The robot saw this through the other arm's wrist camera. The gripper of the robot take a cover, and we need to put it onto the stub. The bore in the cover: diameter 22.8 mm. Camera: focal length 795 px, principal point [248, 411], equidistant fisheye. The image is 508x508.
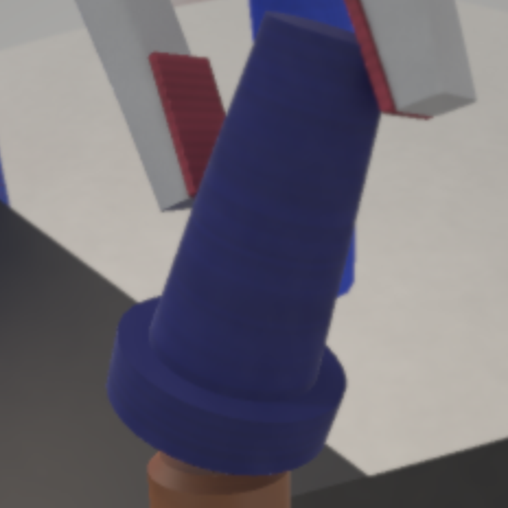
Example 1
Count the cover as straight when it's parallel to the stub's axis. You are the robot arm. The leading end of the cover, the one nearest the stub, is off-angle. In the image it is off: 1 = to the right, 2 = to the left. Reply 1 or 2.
2
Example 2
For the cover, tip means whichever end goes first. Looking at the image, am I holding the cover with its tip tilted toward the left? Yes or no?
Yes
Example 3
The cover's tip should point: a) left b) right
b
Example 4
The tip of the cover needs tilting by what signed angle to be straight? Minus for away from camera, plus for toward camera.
+15°
